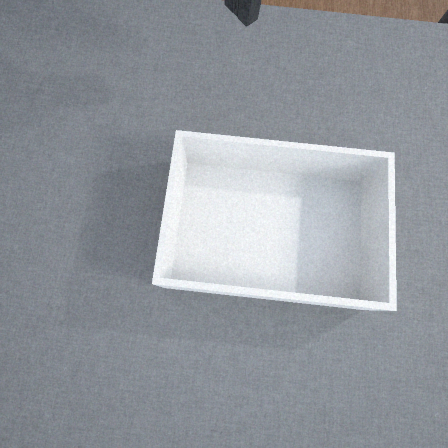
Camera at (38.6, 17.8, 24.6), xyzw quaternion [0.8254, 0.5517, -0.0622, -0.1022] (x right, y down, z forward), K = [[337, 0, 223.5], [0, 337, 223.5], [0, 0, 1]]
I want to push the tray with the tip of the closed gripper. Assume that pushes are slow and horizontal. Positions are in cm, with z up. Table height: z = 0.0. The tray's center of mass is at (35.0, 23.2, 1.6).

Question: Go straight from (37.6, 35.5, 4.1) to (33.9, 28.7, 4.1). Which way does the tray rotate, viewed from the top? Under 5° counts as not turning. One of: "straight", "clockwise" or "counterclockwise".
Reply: counterclockwise
